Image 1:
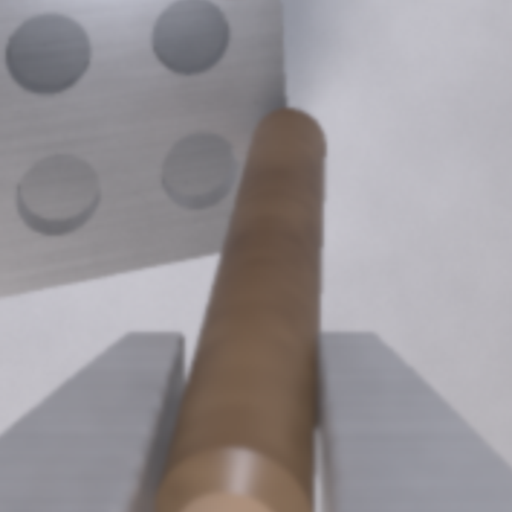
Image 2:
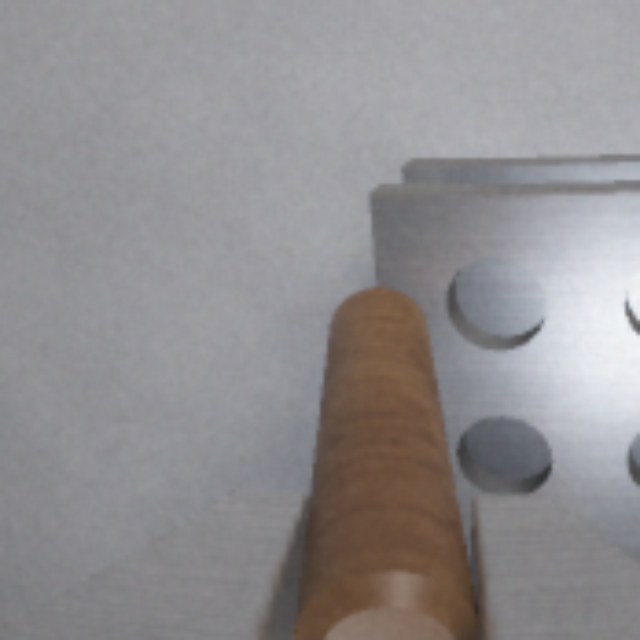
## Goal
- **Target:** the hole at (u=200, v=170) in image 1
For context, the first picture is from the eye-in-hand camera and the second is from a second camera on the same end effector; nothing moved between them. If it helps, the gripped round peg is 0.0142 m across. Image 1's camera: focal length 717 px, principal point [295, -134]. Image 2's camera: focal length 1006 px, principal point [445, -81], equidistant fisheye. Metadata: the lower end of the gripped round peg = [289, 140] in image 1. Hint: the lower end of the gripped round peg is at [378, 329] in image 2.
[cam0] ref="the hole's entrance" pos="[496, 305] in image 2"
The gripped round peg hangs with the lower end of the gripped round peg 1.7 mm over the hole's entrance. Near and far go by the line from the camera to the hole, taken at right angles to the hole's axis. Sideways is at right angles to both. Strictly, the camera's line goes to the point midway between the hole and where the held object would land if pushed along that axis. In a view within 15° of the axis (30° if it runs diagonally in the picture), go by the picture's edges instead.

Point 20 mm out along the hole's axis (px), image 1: [215, 223]
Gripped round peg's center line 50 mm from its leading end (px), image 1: [262, 322]
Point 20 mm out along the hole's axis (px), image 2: [465, 361]
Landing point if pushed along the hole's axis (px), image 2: [382, 324]
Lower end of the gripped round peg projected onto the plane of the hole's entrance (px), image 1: [287, 136]
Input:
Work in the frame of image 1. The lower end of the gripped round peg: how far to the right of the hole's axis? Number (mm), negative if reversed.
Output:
+17
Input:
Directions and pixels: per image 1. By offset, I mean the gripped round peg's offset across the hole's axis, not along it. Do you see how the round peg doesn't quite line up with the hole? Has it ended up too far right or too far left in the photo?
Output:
It's ended up too far right.
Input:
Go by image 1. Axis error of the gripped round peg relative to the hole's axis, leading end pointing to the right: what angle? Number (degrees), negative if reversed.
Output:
+17
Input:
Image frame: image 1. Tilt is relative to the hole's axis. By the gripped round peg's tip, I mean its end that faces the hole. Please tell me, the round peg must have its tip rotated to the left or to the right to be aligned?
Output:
To the left.
